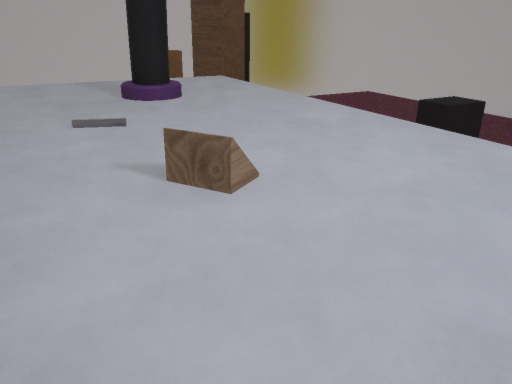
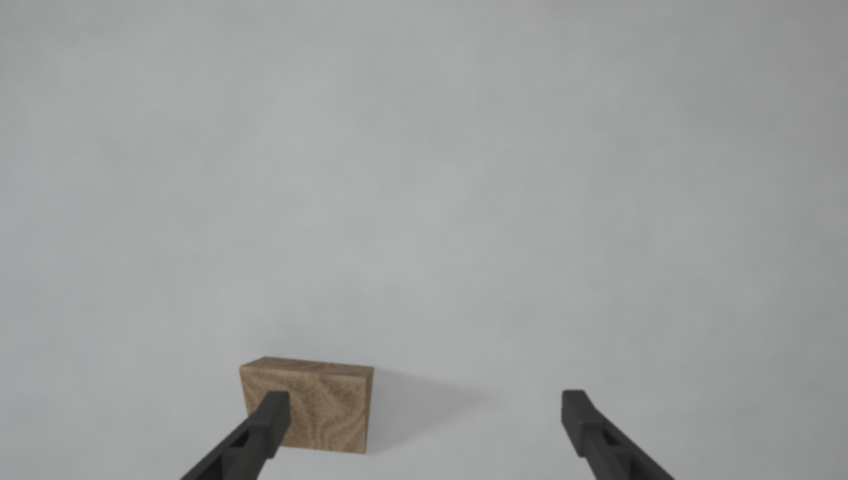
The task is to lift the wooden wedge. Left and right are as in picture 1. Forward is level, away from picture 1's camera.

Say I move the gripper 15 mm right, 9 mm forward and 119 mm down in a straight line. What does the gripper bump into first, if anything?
The wooden wedge
